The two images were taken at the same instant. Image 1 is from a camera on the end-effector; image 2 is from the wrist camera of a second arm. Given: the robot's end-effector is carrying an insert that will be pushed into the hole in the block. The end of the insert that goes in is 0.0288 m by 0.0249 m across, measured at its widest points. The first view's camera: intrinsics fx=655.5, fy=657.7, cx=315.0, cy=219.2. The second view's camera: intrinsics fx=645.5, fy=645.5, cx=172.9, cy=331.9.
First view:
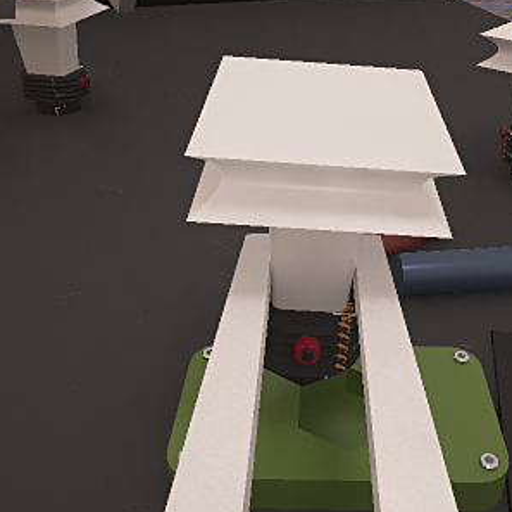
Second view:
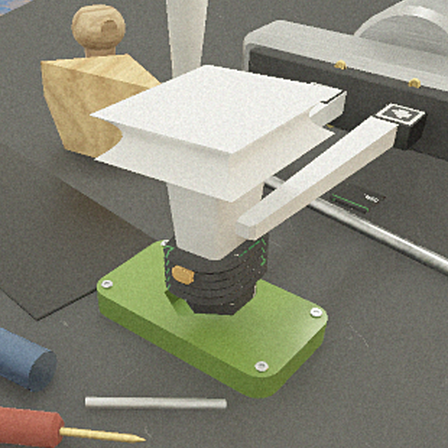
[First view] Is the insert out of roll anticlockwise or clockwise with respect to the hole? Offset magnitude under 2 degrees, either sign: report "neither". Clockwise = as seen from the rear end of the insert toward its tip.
neither
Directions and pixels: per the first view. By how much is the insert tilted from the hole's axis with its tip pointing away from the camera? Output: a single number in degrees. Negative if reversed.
+1
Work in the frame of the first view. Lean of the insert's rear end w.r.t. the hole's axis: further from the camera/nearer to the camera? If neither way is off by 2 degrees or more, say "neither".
neither
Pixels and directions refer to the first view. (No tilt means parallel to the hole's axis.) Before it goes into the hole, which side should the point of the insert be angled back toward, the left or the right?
It should be angled back toward the right.
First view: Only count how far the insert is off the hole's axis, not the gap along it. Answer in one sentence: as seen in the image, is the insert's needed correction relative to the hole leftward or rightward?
Its needed correction is rightward.
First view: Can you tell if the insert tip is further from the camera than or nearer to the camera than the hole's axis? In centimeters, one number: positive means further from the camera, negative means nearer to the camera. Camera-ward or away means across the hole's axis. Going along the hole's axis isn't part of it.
+0.84
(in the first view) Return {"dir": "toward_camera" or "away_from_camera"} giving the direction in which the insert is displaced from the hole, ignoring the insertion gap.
{"dir": "away_from_camera"}
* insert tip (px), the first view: (303, 350)
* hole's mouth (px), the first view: (348, 406)
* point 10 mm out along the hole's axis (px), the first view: (350, 378)
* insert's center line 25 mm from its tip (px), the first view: (309, 275)
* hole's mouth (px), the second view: (202, 296)
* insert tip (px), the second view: (216, 295)
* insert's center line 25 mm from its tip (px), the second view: (216, 235)
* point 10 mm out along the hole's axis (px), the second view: (203, 275)
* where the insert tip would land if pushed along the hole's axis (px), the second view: (215, 320)
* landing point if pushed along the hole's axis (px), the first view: (303, 382)
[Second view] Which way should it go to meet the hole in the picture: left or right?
Left
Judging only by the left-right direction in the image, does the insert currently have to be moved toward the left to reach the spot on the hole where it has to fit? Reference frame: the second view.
Yes
